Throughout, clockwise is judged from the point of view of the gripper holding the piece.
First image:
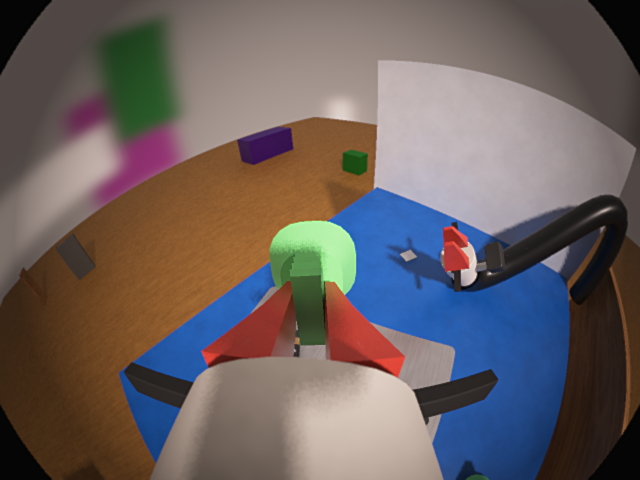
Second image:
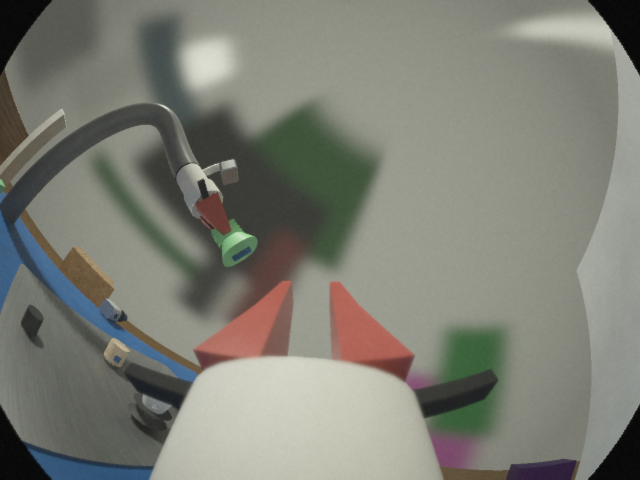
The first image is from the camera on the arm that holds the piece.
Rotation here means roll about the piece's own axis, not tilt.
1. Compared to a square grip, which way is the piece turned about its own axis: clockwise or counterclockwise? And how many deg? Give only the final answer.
4° counterclockwise

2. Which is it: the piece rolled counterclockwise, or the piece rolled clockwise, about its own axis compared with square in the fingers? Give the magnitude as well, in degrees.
4° counterclockwise
